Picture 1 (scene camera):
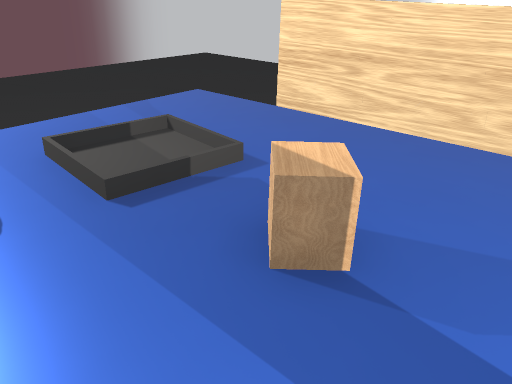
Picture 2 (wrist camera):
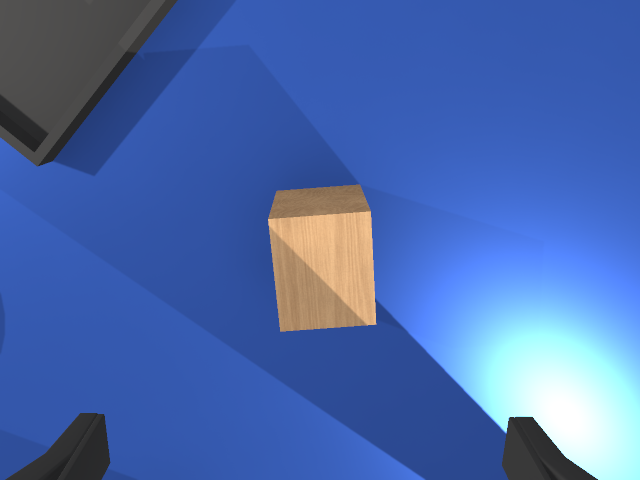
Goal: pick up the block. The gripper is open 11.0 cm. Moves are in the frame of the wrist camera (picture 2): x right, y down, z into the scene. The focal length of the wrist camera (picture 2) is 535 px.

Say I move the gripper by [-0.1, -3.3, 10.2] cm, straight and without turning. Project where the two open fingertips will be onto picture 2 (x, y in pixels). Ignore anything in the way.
[191, 287] and [426, 290]

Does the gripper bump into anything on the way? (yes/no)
no

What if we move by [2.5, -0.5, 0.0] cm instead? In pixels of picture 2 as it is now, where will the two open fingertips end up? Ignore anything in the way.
[197, 419] and [593, 422]

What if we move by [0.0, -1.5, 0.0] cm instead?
[108, 383] and [504, 387]

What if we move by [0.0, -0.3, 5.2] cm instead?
[163, 379] and [457, 382]

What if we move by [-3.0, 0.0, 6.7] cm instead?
[98, 376] and [372, 378]

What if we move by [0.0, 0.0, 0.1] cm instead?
[109, 437] and [503, 439]

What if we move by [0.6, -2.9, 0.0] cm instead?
[131, 331] and [527, 335]

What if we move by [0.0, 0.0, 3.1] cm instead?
[144, 403] and [473, 406]
